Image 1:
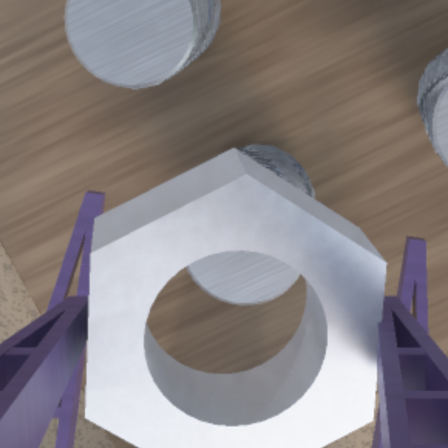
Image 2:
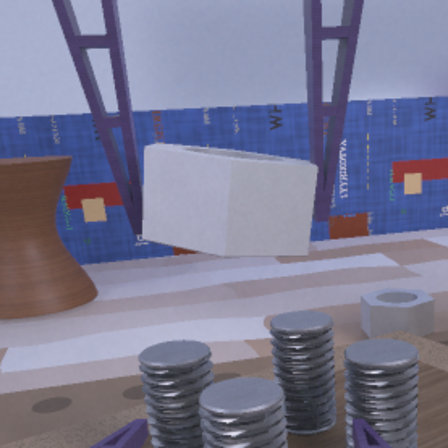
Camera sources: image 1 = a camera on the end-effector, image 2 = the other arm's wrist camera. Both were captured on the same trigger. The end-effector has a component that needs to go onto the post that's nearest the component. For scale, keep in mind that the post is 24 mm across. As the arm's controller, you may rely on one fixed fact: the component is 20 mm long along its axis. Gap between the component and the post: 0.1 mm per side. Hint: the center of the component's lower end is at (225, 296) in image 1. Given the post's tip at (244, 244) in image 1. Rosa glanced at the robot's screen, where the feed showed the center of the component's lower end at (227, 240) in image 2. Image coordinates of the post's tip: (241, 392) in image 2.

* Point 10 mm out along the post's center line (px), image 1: (239, 258)
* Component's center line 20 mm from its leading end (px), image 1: (236, 338)
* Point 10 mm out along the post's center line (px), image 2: (237, 358)
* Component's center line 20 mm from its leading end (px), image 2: (233, 156)
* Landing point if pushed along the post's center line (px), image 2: (241, 389)
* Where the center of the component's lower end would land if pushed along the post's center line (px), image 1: (245, 233)
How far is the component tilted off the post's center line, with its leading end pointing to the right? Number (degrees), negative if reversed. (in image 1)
-9
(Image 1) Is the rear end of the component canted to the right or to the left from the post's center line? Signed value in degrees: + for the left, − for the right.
-9
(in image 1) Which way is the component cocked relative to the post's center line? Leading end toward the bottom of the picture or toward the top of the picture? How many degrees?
Up, 1°
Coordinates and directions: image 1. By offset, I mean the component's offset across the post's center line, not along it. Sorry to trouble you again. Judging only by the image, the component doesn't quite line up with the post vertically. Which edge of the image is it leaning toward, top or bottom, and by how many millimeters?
Top, 2.1 mm
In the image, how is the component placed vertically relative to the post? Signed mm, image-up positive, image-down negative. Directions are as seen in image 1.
+2.1 mm
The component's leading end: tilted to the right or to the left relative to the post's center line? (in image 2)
Left
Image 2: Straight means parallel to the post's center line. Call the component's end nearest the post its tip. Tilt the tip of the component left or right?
Right
